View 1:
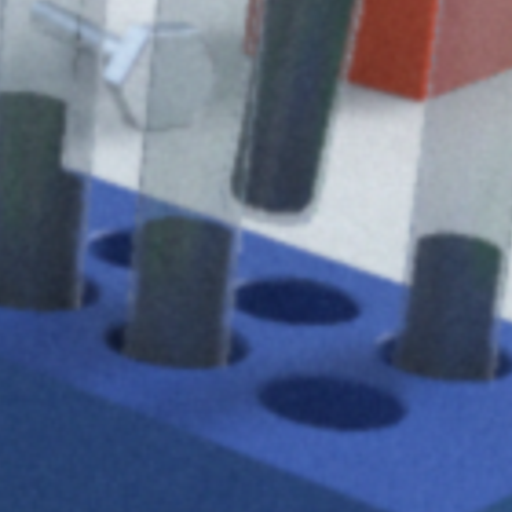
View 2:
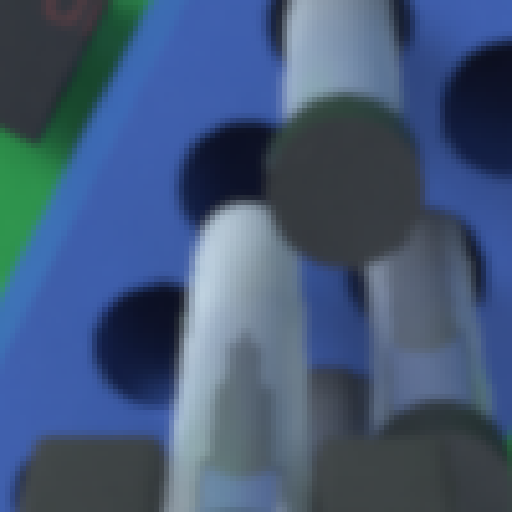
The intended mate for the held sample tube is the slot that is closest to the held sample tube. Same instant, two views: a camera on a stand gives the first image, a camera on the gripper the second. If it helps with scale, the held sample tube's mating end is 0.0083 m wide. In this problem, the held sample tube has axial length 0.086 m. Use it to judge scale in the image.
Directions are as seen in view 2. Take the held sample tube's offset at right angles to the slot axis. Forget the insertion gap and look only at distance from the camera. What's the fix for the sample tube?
Move it toward the camera.

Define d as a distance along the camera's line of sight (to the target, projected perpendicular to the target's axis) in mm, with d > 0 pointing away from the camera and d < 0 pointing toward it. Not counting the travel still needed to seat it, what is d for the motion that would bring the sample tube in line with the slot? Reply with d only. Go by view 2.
-3.0

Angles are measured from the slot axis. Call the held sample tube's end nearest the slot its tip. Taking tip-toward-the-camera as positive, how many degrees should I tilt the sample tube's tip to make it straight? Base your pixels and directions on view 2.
5 degrees
